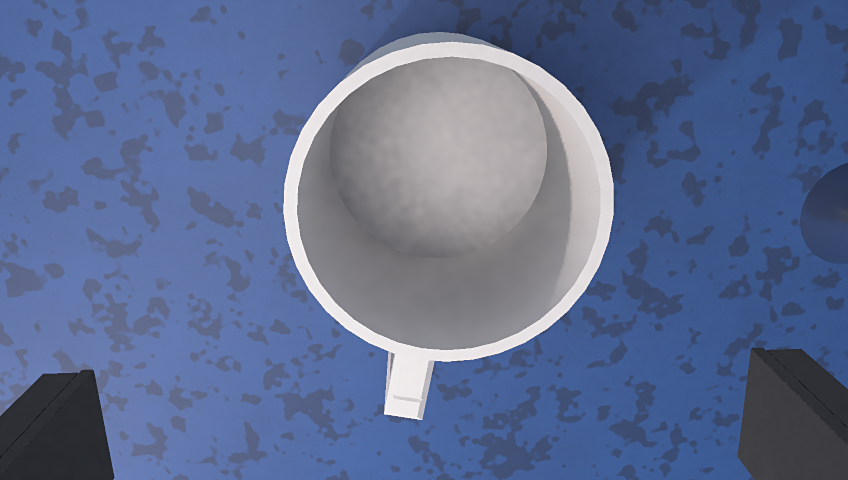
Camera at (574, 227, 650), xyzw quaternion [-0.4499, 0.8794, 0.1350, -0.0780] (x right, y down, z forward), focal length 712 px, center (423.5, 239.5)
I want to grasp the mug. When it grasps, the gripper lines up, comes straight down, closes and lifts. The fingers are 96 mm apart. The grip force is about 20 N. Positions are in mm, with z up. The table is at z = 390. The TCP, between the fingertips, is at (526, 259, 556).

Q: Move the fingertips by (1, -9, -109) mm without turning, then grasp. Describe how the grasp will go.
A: It's held firmly, and lifts cleanly.

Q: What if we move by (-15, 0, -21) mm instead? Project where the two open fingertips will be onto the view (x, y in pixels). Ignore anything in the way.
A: (210, 416) and (729, 399)
